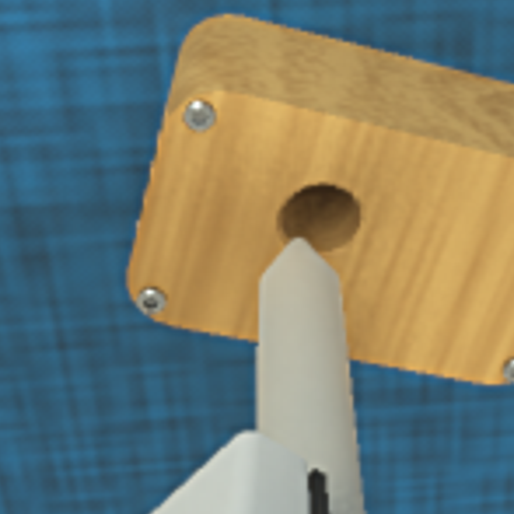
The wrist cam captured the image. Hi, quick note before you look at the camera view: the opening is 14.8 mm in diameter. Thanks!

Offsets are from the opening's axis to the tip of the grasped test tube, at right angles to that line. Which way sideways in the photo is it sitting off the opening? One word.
left
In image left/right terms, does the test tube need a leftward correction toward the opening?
No
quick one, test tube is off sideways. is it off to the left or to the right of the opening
to the left
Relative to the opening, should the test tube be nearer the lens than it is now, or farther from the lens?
Nearer
